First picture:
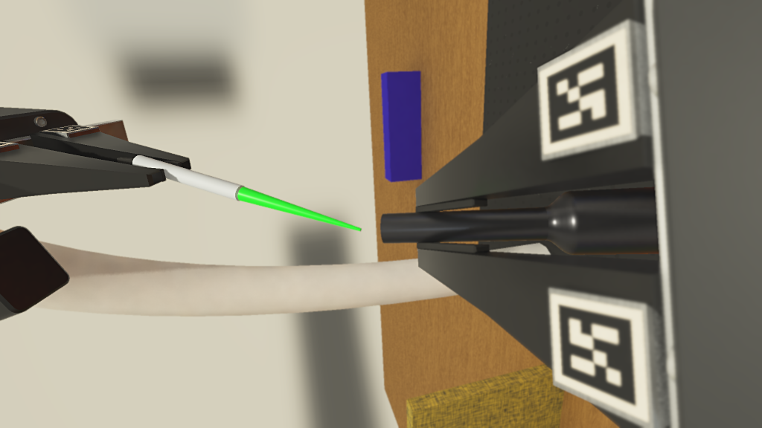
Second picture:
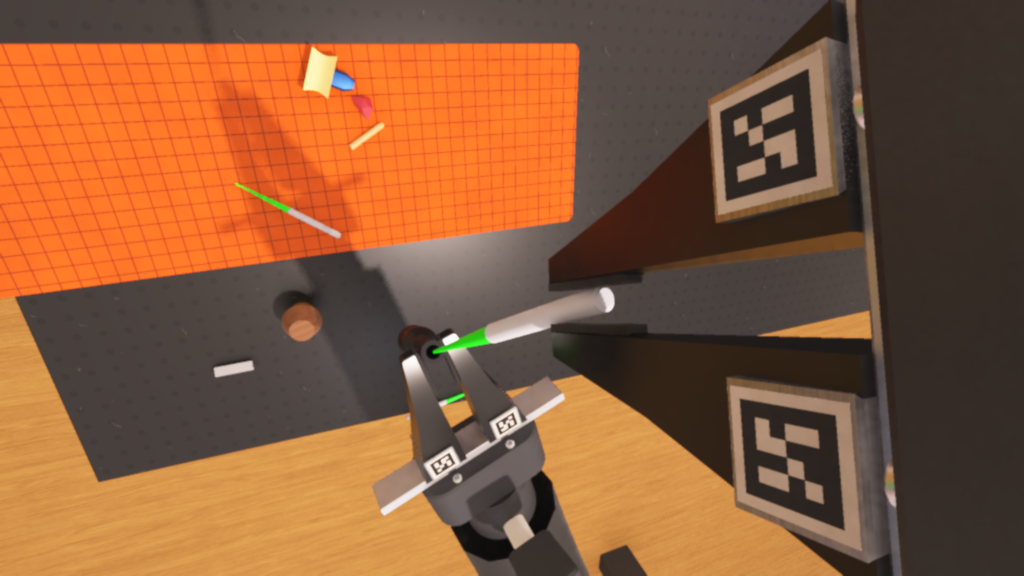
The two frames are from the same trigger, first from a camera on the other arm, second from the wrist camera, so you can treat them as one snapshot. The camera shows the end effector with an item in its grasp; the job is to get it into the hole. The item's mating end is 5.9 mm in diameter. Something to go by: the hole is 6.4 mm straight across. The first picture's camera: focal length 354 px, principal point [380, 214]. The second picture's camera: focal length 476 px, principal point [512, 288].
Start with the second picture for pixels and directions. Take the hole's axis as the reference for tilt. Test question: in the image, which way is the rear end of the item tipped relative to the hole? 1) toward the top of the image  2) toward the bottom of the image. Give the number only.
1

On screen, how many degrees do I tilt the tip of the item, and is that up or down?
10.3°, up

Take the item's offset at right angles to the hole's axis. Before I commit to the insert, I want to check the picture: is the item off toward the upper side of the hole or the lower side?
It's off toward the upper side in the picture.

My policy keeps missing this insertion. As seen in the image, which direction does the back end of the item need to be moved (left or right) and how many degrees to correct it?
Left, 14.5 degrees

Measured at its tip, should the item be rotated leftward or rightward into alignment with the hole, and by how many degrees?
Rightward, 14.5°

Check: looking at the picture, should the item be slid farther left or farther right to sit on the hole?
Farther right

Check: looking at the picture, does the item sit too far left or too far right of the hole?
Too far left
